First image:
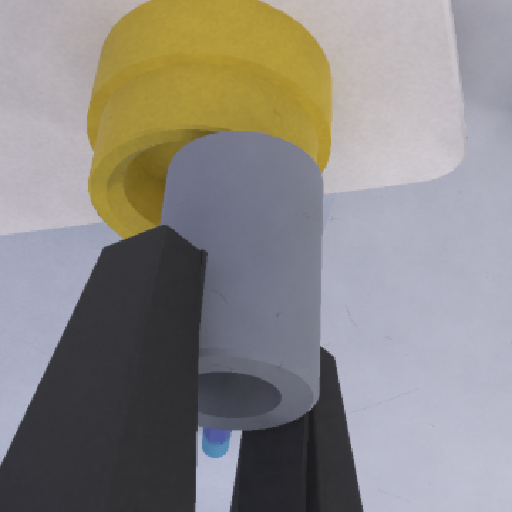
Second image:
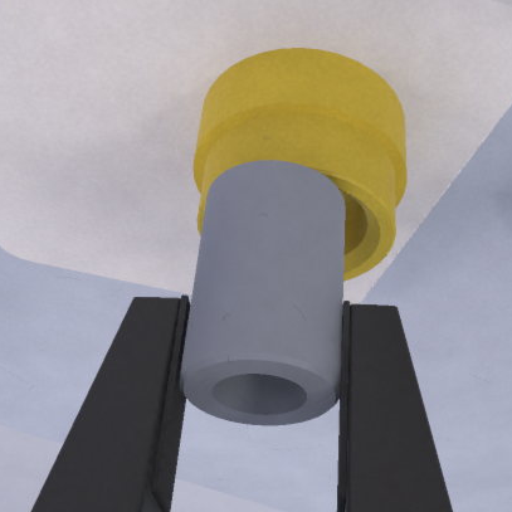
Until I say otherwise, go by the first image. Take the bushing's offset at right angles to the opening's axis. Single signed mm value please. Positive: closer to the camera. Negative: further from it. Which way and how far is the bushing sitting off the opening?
8.3
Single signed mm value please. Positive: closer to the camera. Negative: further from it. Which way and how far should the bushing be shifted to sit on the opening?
-8.3
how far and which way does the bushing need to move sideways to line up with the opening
5.5 mm left
